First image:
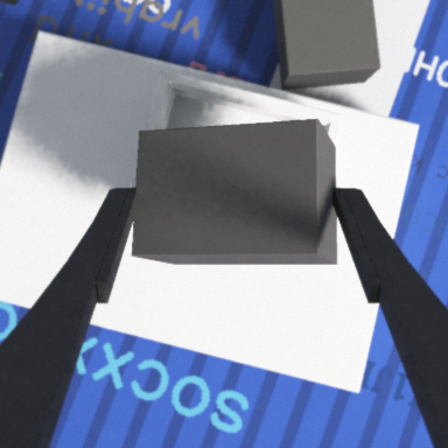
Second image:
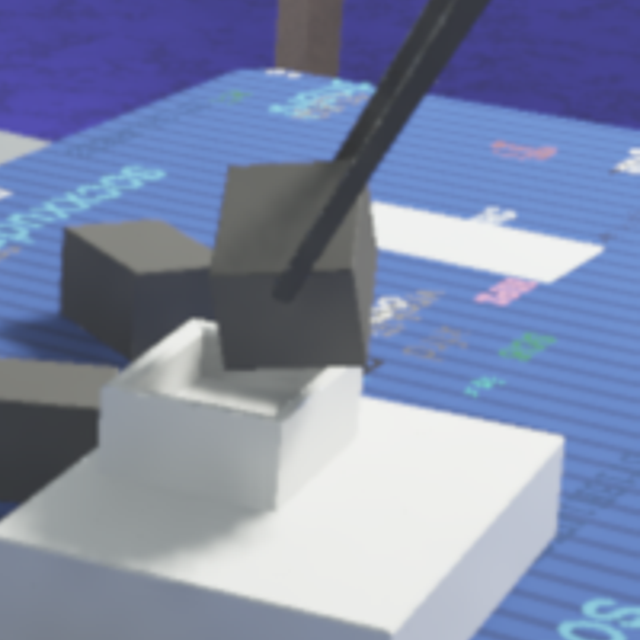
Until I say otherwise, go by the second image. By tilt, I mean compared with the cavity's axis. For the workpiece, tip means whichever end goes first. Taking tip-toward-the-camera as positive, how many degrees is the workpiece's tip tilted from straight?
-18 degrees
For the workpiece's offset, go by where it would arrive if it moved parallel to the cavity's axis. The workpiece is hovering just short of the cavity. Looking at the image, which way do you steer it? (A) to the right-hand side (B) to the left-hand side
B
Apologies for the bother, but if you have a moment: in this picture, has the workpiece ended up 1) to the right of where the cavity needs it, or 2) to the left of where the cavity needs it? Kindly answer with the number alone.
1
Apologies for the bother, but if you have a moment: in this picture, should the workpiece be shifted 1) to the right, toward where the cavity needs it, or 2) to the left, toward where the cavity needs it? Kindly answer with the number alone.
2
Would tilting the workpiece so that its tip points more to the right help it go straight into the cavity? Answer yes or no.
no
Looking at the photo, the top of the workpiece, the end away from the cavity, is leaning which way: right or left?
left
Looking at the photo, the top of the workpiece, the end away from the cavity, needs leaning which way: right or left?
right
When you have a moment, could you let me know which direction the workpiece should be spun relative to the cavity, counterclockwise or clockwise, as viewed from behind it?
Clockwise
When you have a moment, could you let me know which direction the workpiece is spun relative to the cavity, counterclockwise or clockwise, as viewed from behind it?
Counterclockwise
